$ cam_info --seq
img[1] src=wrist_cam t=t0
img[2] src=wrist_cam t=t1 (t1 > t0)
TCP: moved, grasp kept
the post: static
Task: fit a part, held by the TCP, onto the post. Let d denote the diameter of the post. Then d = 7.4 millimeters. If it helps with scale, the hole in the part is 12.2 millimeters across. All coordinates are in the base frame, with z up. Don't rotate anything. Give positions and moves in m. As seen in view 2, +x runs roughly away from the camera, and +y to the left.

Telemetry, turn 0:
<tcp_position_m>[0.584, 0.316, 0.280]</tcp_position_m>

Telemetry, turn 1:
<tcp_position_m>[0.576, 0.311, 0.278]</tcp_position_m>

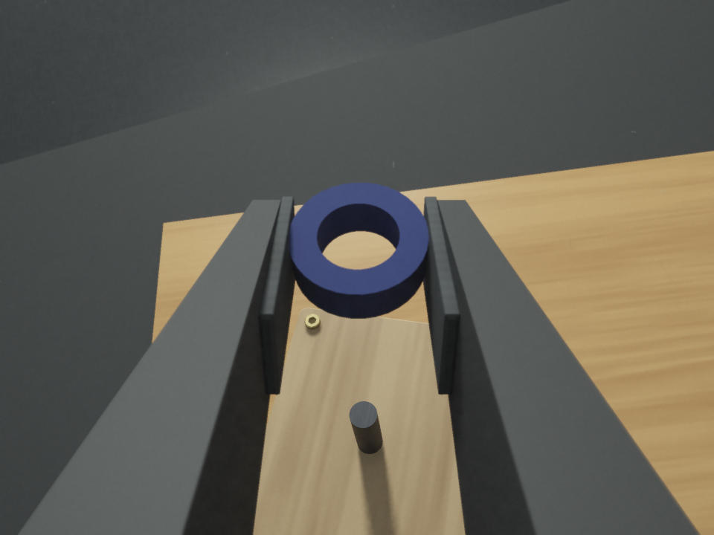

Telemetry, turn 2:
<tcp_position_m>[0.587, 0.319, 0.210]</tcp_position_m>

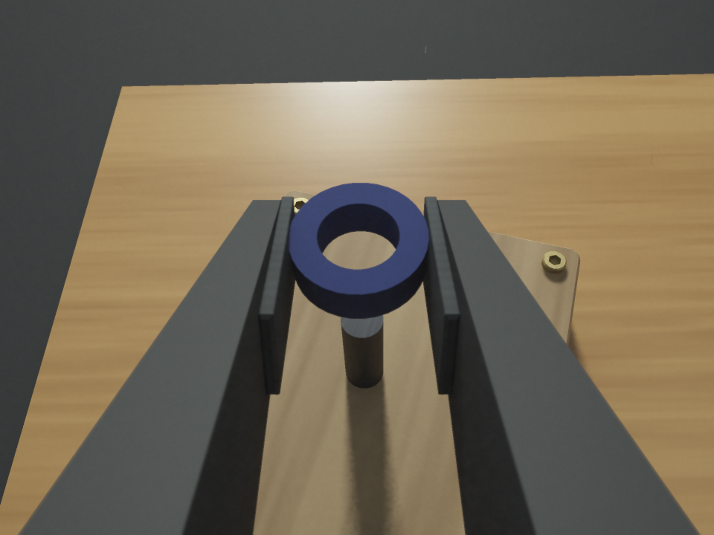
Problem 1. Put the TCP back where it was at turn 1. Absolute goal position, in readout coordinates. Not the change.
[0.576, 0.311, 0.278]
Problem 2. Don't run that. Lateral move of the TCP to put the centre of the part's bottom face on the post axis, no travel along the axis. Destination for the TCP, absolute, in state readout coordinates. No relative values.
[0.586, 0.319, 0.210]
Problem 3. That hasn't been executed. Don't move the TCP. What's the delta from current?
[0.000, 0.000, 0.000]
